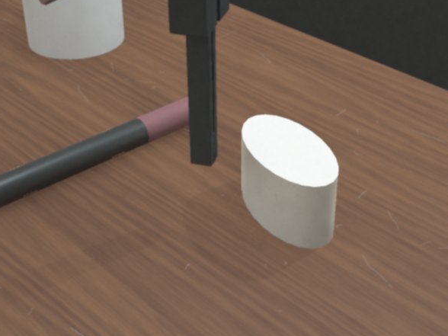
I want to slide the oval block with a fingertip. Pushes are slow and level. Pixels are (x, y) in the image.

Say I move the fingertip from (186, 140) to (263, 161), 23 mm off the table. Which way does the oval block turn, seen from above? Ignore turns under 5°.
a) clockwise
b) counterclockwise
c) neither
a
